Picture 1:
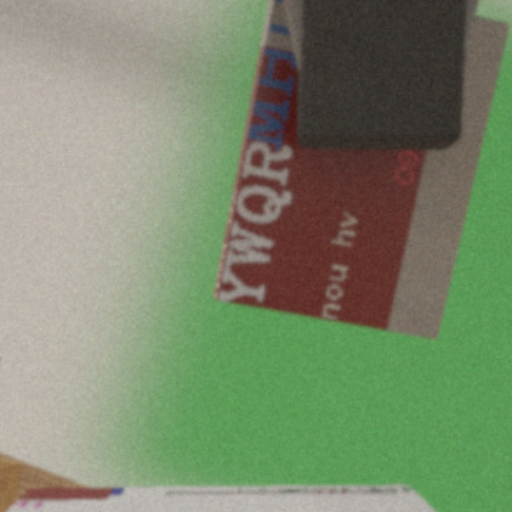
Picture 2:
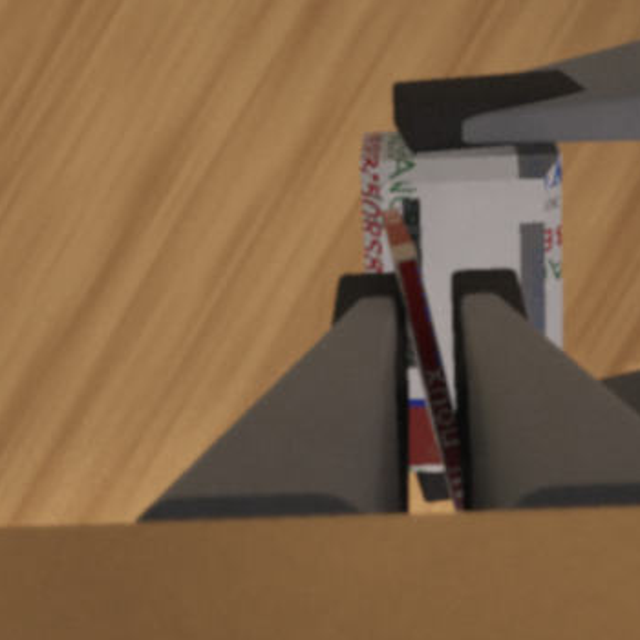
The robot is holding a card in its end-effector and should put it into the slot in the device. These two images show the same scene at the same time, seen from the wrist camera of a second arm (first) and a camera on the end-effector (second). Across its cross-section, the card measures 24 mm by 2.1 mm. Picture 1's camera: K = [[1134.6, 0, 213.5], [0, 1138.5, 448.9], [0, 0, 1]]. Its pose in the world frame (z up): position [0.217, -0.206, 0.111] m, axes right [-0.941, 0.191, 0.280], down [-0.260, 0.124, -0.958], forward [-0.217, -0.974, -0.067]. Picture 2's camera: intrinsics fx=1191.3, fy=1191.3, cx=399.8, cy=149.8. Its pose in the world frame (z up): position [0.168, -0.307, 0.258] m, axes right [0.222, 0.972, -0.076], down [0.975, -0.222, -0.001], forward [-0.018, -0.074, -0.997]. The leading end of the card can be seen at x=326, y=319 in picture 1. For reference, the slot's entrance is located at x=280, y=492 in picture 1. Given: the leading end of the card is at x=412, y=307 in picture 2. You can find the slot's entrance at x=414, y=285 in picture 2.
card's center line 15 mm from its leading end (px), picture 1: x=357, y=172
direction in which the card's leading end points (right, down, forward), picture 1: [-0.19, 0.96, 0.20]
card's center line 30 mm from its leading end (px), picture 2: x=434, y=379
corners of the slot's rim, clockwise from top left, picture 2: x=401, y=198, x=419, y=197, x=426, y=368, x=408, y=368
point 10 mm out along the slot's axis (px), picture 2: x=414, y=316
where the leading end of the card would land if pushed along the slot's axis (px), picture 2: x=412, y=251
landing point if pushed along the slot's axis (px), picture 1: x=325, y=491
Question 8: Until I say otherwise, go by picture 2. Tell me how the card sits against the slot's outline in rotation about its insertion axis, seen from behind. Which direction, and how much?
Counterclockwise, 11 degrees
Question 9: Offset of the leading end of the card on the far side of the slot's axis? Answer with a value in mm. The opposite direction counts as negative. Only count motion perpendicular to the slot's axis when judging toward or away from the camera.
-4.8
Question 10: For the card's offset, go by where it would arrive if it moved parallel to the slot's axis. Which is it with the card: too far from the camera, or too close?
Too close to the camera, 4.8 mm.
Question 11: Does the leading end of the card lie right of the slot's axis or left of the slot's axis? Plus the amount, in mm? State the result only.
left, 0.3 mm
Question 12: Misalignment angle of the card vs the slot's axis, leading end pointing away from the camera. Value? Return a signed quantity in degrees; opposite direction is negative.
11
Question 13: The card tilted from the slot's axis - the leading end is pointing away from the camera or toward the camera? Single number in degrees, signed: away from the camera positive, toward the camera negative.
11
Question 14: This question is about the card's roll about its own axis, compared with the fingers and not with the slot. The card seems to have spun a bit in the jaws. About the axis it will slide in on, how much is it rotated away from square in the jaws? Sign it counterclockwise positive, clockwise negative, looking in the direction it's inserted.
11°
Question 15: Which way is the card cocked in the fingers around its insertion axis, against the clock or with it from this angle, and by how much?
Against the clock, 11°
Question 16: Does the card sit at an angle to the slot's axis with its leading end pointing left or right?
left
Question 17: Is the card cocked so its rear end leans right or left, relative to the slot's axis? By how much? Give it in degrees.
right, 4°
